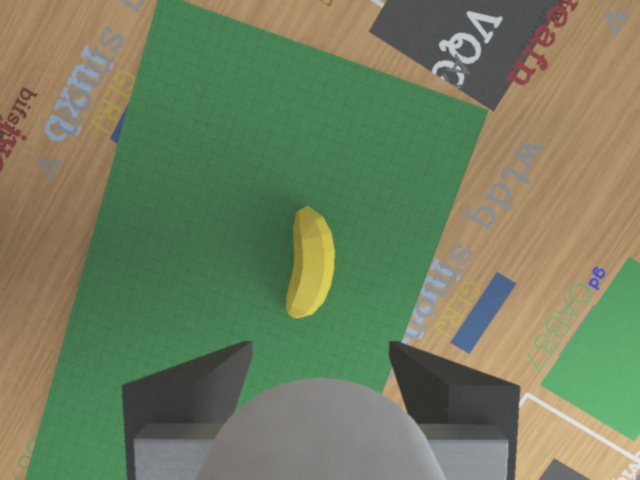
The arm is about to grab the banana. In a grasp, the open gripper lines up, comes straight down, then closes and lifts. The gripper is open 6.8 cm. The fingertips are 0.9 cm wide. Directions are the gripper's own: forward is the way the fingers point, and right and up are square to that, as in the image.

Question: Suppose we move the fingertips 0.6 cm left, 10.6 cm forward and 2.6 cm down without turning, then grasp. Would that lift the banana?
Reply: No

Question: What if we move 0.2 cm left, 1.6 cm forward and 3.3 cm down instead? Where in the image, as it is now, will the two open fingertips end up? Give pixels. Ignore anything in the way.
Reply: (258, 389) and (377, 389)

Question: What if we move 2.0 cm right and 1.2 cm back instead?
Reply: (289, 361) and (439, 361)

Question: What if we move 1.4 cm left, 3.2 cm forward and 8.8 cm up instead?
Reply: (240, 180) and (354, 180)

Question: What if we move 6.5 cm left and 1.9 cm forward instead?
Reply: (146, 332) and (265, 332)

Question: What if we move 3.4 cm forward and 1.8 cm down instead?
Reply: (266, 349) and (373, 349)

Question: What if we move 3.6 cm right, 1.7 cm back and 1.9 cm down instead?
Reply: (324, 409) and (479, 409)

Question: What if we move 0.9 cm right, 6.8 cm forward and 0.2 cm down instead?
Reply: (287, 307) and (377, 307)

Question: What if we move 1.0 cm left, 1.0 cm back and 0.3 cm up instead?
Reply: (225, 353) and (373, 353)
